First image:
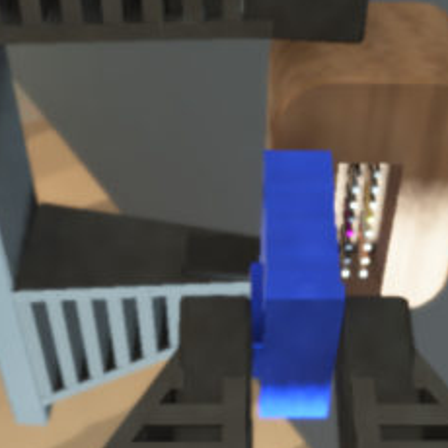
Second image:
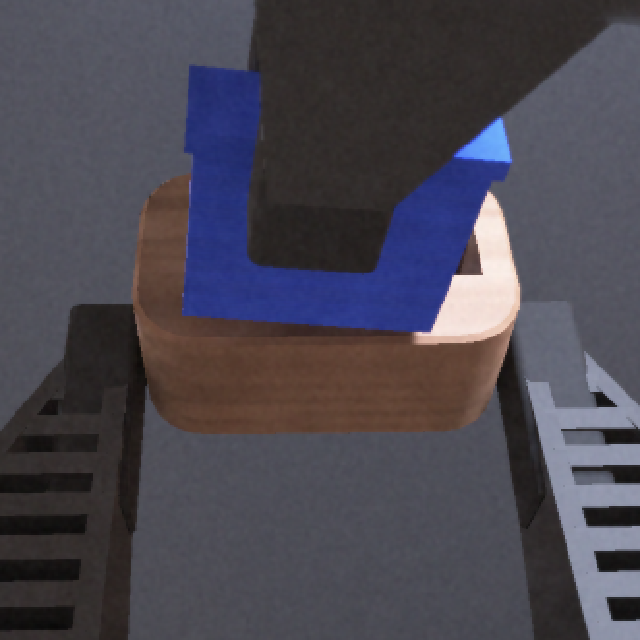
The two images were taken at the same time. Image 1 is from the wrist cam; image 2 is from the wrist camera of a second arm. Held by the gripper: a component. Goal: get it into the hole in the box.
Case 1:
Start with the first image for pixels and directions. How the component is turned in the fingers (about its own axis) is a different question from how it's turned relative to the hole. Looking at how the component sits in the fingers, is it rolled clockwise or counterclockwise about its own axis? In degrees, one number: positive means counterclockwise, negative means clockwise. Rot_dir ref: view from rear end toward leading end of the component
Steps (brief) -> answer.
Across its leading end, its midline runs from [261, 215] to [323, 216]
Square in the fingers, that would run from [261, 215] to [323, 216]
So it's rolled about 0°
=> 0
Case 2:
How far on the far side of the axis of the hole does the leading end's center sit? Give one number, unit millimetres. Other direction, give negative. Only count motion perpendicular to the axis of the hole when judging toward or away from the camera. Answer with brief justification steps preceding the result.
The first image: leading end at [292, 216], hole at [361, 234]
The second image: leading end at [306, 295], hole at [365, 248]
Let g be the gap along the axis, d the offset away from the first image's camera, and s the offset to the right in the first image
s ≈ -8.5 mm
In the first image it looks -3.4 mm out along the axis: 0.69 g + 0.72 d + 0.04 s = -3.4
In the second image it looks -5.0 mm across the axis (right is positive): 0.96 d - 0.29 s = -5.0
Solving: g = 3.7 mm, d = -7.8 mm
=> -7.8
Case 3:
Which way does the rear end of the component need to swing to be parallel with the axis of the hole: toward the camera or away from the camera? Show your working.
Leading end at [292, 216]
20 mm back along its center line: [297, 354]
If it were straight, that would be at [300, 340]
The difference has a component of 14.2 px away from the camera
At about 5.83 px/mm, that's 14.2 / 5.83 = 2.4 mm
Its rear end leans asin(2.4 / 20) = 7° that way, so its leading end points toward the camera
=> Toward
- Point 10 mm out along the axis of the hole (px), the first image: [369, 290]
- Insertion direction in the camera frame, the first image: [-0.02, -0.77, 0.64]
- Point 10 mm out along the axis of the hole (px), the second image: [373, 174]
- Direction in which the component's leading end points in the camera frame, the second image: [-0.13, 0.61, 0.78]
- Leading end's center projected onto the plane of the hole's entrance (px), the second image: [305, 320]
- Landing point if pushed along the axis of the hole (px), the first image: [291, 196]
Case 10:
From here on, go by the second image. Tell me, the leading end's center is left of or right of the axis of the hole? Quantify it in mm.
Left, 5.4 mm
